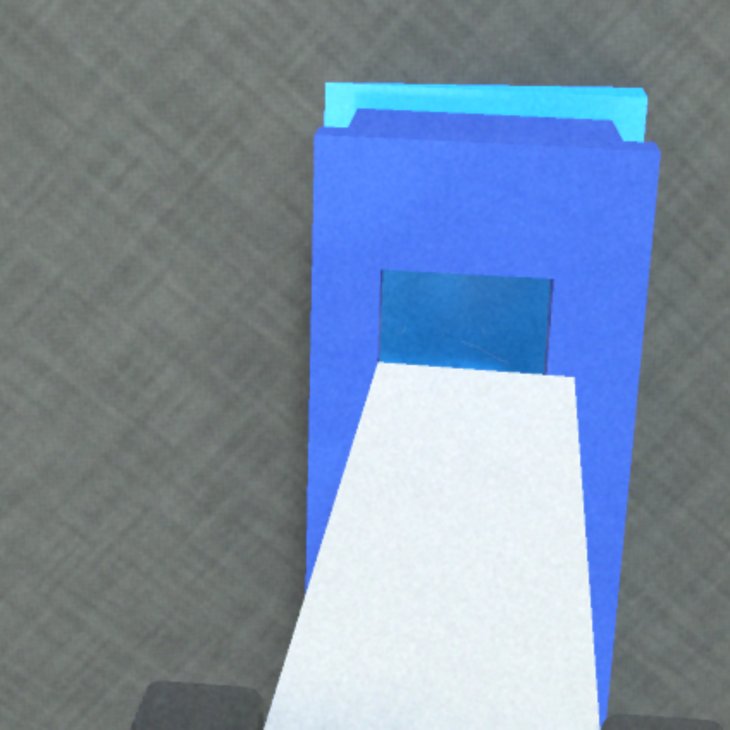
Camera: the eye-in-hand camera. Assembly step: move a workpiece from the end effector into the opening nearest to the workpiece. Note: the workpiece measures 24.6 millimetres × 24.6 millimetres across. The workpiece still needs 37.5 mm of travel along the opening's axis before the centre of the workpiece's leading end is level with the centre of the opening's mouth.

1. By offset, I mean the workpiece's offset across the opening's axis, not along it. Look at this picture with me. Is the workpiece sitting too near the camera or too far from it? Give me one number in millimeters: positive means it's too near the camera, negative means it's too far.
+1.0 mm
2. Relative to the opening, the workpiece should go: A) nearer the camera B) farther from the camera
B
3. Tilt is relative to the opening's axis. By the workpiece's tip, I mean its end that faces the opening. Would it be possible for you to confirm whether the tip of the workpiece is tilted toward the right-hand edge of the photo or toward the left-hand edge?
It is tilted toward the right-hand edge.
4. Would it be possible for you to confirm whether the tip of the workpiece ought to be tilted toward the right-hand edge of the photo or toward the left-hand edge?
It ought to be tilted toward the left-hand edge.
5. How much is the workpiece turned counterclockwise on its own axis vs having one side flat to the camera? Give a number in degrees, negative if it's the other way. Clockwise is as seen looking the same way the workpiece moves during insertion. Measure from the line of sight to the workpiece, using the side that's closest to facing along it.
3
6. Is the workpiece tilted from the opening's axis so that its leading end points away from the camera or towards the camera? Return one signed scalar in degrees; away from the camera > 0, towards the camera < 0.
0
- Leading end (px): [470, 457]
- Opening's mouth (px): [462, 354]
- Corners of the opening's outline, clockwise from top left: [380, 269], [554, 278], [542, 437], [375, 427]
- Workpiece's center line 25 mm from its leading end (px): [458, 563]
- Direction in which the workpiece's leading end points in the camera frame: [0.11, -0.27, 0.96]
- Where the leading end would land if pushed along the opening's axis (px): [471, 349]
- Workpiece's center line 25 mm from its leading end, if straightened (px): [469, 561]
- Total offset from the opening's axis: 1.7 mm
